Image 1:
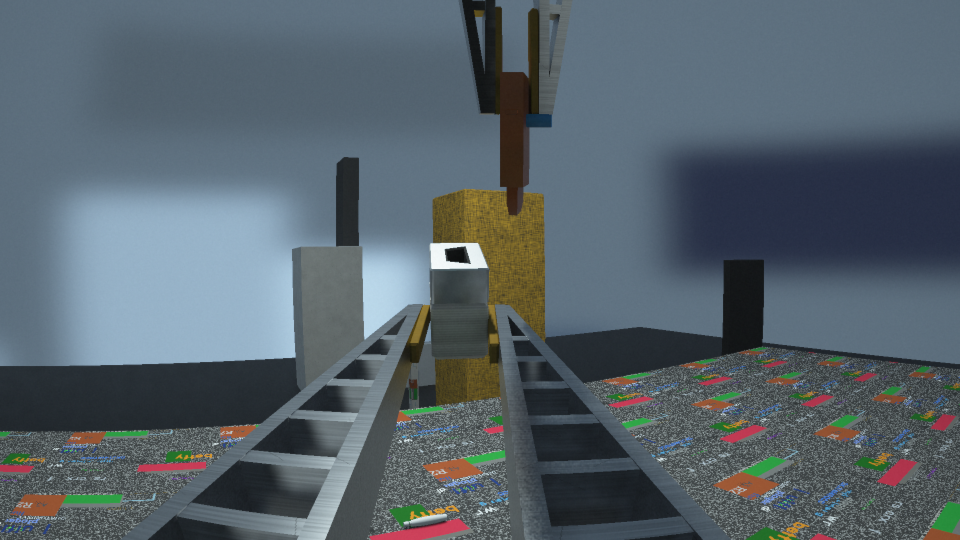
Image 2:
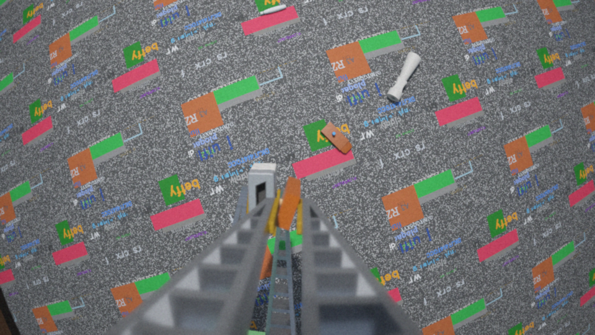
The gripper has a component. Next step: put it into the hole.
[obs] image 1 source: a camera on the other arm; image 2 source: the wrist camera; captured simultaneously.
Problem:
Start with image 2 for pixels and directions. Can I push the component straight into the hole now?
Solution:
No. Tilt the component's back end 3.5° away from the viewer, pivoting on its tip. Turn it 17.0° anticlockwise, as seen from its back end. Move the component 14.2 mm to the left and 11.5 mm away from the viewer. Then guide it straight in.

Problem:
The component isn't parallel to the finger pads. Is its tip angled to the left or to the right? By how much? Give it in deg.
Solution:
0.0°
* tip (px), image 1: (514, 213)
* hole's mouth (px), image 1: (456, 254)
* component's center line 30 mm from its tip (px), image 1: (515, 102)
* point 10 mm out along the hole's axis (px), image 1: (456, 216)
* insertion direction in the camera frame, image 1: [-0.01, 0.96, 0.29]
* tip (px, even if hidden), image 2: (290, 188)
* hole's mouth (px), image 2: (260, 196)
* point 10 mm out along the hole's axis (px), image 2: (258, 203)
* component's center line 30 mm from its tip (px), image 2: (288, 206)
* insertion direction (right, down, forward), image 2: [0.01, -0.26, 0.97]
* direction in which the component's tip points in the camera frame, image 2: [0.01, -0.19, 0.98]
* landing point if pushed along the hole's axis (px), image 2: (291, 182)
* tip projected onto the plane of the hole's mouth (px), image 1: (514, 245)

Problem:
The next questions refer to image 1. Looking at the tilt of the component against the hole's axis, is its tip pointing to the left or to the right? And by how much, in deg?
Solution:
right, 0.8°
